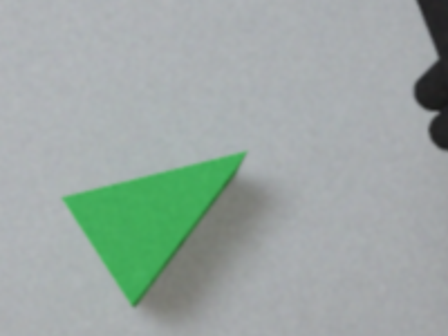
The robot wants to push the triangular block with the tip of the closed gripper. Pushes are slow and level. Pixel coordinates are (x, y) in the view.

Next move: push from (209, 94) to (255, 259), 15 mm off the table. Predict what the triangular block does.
It slides, and turns clockwise by about 60° (seen from above).
